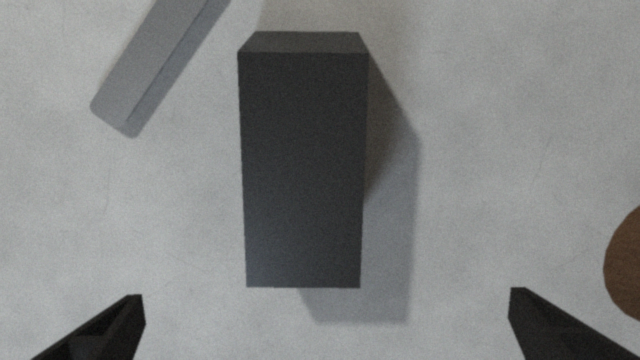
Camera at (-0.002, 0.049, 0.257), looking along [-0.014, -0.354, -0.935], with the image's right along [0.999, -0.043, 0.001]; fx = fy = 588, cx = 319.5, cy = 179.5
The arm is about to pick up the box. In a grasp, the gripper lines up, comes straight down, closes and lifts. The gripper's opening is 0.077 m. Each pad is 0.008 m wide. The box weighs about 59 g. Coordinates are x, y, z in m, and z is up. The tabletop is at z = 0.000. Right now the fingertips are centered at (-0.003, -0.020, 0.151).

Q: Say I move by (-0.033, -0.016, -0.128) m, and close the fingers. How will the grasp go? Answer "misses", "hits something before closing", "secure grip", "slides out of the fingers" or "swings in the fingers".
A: hits something before closing

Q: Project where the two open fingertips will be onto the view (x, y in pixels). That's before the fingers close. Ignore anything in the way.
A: (155, 176) and (336, 173)

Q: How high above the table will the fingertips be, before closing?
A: 0.023 m
